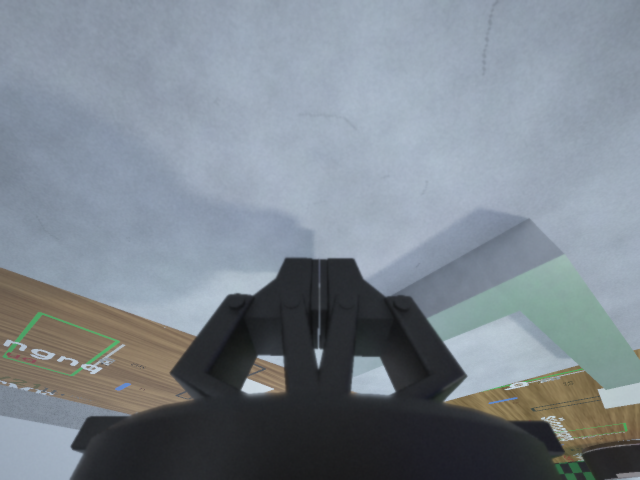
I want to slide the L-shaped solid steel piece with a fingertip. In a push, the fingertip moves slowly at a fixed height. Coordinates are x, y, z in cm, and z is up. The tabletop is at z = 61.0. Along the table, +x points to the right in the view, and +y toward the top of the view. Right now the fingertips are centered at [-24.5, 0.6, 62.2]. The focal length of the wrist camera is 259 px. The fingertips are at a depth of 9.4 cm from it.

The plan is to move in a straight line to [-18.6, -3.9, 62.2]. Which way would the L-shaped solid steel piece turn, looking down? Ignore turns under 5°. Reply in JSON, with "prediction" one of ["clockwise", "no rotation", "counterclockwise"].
{"prediction": "counterclockwise"}
